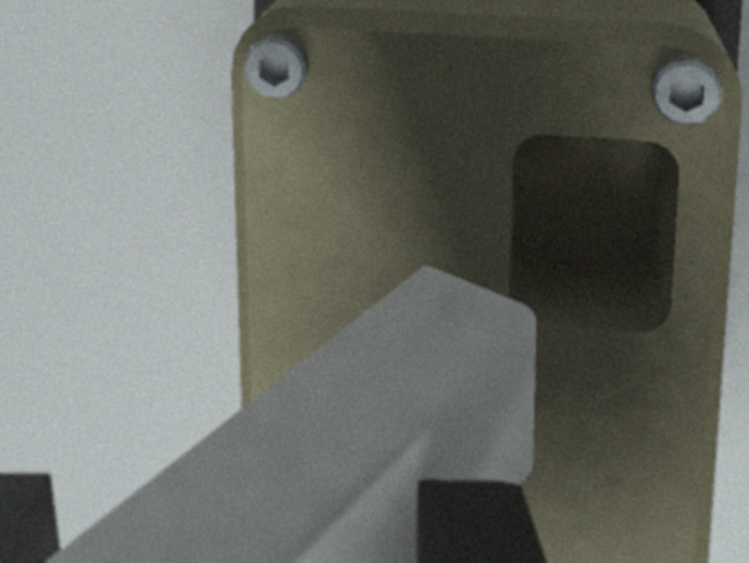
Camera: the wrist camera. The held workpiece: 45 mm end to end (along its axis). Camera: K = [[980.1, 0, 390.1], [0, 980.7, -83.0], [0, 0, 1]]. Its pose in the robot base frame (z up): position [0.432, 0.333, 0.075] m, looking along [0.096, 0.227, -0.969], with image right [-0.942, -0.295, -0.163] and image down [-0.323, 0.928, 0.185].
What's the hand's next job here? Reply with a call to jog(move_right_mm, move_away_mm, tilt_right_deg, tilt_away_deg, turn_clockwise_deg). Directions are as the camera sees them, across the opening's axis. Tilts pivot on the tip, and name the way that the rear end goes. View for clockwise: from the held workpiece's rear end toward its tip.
jog(9.9, -6.0, 28, -2, 0)
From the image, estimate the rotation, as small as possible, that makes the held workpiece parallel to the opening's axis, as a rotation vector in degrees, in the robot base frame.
[10, -26, 0]
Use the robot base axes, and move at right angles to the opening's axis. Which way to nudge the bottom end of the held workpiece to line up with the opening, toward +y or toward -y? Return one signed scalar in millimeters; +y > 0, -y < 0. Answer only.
-9
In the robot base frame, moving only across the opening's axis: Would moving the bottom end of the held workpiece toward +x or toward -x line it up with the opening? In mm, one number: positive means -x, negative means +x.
8
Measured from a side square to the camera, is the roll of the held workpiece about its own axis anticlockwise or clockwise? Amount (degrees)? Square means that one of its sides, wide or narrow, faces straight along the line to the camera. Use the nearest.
35 deg anticlockwise
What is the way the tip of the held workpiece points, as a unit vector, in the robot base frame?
[-0.44, -0.17, -0.88]
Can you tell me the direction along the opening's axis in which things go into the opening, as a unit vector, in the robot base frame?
[0.00, 0.00, -1.00]
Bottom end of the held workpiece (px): (477, 365)
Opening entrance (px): (591, 234)
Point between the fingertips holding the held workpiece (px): (235, 519)
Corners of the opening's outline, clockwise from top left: (513, 131), (681, 143), (669, 335), (508, 319)
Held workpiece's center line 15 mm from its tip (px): (367, 474)
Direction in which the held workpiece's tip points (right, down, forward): [0.60, -0.18, 0.78]
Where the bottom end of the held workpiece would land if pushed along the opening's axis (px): (487, 282)
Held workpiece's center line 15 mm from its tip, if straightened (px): (460, 499)
